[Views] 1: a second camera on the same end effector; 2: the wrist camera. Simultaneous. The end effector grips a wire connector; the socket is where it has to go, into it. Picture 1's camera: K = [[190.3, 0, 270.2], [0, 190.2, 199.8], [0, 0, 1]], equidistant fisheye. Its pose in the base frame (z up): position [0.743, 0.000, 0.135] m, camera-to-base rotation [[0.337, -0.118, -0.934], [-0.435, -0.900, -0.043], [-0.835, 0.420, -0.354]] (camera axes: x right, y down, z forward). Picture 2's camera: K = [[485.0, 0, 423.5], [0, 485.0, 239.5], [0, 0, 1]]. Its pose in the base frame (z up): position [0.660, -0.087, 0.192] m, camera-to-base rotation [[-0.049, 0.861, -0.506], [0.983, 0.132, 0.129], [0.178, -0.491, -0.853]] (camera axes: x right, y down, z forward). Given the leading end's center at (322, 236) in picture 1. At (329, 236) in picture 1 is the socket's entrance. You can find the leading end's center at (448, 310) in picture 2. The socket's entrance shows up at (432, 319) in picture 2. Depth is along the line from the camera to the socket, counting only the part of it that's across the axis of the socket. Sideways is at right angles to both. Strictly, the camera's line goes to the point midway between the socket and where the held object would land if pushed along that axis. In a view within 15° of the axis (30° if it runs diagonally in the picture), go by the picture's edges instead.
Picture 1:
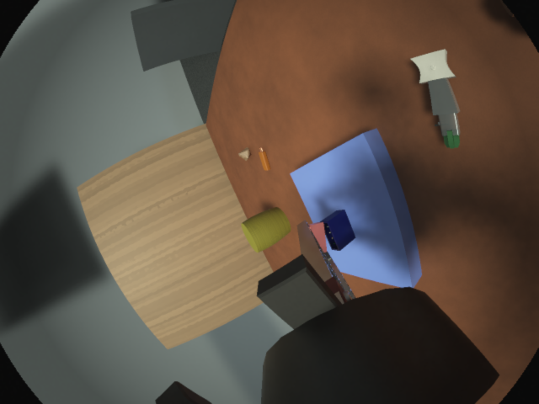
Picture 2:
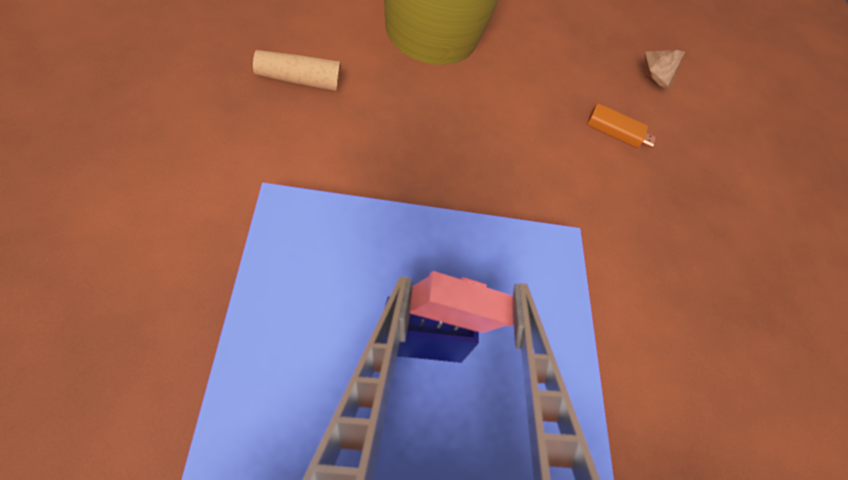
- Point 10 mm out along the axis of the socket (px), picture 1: (322, 241)
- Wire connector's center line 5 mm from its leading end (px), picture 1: (318, 238)
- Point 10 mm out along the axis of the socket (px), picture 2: (439, 308)
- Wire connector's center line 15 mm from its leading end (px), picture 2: (473, 298)
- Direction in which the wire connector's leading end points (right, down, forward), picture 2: [-0.46, 0.34, 0.82]
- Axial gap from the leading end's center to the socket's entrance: 6.9 mm
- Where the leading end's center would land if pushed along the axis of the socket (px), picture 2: (443, 317)
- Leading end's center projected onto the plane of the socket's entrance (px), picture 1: (327, 233)
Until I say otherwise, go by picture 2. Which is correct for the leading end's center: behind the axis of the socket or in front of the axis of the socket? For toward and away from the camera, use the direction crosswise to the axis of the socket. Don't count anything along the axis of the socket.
Behind
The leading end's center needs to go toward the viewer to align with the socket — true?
Yes
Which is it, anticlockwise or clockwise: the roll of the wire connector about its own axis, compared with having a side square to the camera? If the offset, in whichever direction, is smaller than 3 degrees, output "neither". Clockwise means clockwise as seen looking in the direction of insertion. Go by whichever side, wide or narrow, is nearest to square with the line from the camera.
Clockwise
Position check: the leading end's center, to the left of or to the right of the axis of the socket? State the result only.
Right
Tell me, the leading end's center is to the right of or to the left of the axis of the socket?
Right
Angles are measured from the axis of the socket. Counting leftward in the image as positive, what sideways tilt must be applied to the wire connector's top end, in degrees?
18.1°
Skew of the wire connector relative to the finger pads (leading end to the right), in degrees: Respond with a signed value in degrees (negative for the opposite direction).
-30.4
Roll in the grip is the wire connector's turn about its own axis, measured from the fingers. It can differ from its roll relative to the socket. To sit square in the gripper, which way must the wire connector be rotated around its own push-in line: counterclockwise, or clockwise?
It must be rotated counterclockwise, by 2.7 degrees.
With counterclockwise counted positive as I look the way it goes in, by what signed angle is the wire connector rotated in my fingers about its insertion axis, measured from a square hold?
-2.7°
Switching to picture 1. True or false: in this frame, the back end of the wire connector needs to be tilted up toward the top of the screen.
False
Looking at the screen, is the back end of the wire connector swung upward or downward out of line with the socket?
upward
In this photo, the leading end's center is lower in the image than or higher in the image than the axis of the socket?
Higher
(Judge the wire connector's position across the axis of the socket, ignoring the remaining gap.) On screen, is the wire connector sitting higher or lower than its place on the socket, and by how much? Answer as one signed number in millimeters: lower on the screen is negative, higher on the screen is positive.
+3.6 mm
